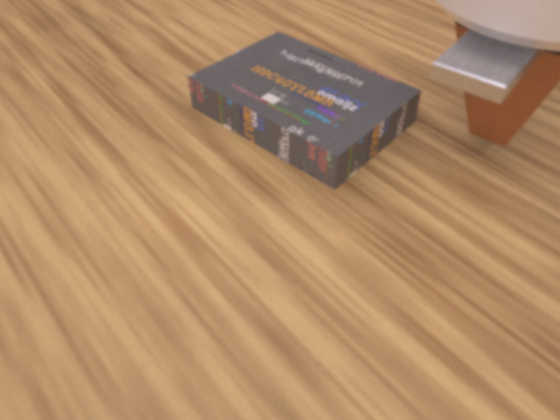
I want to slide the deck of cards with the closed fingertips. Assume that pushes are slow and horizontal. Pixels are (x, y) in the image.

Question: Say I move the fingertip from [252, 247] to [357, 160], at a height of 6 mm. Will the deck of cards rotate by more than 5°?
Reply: Yes.
